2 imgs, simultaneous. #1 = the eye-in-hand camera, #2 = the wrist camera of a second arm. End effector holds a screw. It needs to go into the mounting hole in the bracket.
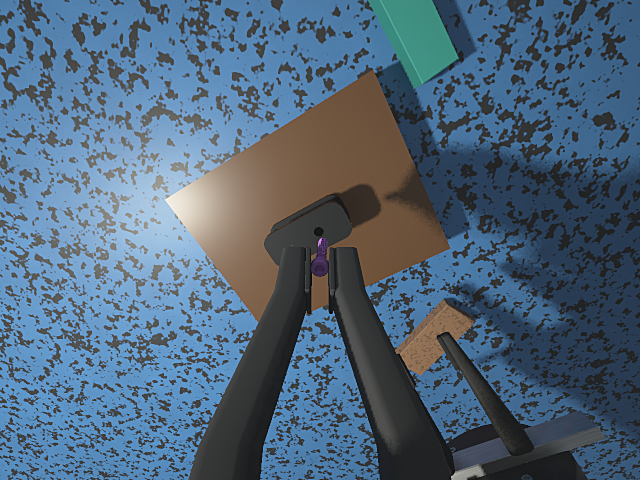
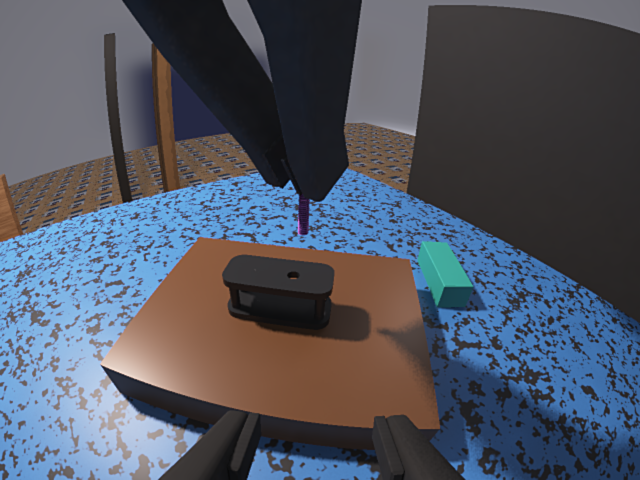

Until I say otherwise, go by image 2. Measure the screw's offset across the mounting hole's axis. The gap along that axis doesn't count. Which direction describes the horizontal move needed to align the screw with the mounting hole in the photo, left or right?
Left
